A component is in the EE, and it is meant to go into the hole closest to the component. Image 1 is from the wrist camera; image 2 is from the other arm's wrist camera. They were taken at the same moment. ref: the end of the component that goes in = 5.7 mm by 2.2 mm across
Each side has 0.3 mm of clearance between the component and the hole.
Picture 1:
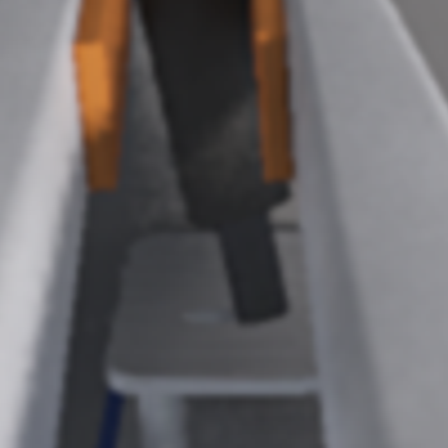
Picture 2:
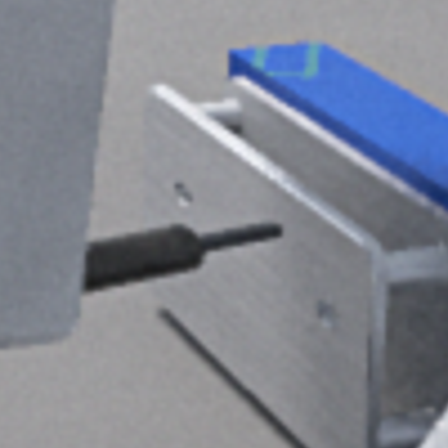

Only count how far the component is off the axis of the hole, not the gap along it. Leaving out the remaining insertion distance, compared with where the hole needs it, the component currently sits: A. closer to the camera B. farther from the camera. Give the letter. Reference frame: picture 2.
B
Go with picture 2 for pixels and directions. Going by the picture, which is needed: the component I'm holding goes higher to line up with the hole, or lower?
lower
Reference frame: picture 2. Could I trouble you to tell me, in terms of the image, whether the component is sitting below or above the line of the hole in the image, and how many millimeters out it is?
Above, 11 mm
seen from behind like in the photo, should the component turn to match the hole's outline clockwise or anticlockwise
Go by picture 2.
clockwise
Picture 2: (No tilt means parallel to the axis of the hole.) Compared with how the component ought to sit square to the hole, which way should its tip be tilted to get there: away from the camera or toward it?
Toward it
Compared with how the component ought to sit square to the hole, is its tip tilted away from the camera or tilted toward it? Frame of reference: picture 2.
Away from the camera
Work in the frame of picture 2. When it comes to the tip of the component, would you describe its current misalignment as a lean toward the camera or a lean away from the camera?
Away
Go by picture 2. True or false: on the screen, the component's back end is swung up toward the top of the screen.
False
